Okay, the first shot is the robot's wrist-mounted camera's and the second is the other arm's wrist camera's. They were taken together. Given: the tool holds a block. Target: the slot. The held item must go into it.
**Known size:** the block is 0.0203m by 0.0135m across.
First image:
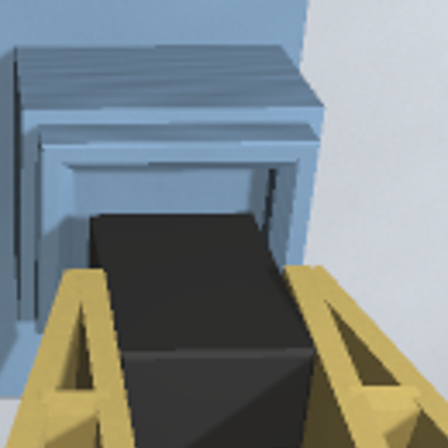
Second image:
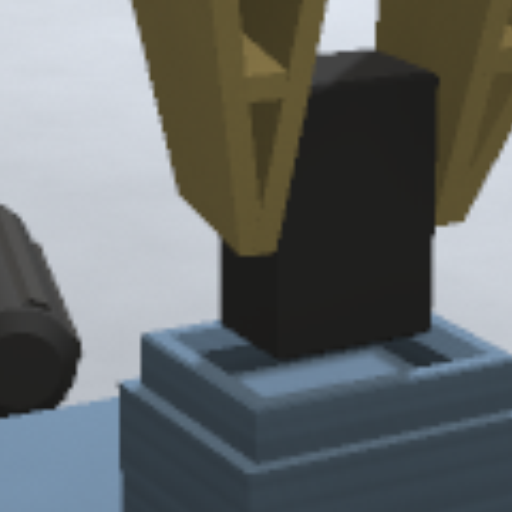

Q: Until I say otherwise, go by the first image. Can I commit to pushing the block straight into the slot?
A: Yes. It's lined up and straight, so guide it straight in.
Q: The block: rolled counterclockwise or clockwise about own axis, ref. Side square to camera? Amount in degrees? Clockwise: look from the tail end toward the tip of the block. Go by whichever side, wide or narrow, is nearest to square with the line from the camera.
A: clockwise, 19 deg
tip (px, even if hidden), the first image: x=166, y=258
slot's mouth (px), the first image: x=173, y=243
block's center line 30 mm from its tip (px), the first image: x=211, y=402
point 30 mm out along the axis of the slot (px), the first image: x=219, y=382
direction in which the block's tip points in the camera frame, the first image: [-0.03, -0.46, 0.89]
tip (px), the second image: x=325, y=331
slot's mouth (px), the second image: x=329, y=344
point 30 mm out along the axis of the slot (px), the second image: x=332, y=90
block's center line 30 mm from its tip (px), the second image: x=328, y=74
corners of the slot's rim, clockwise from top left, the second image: x=192, y=337, x=380, y=304, x=466, y=351, x=272, y=389
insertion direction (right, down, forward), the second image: [-0.04, 0.92, 0.39]
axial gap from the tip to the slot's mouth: 2 mm
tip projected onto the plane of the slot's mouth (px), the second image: x=325, y=348
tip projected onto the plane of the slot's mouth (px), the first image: x=164, y=250
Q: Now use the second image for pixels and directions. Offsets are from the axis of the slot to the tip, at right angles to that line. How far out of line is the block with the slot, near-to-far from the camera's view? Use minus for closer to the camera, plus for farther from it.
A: -1 mm
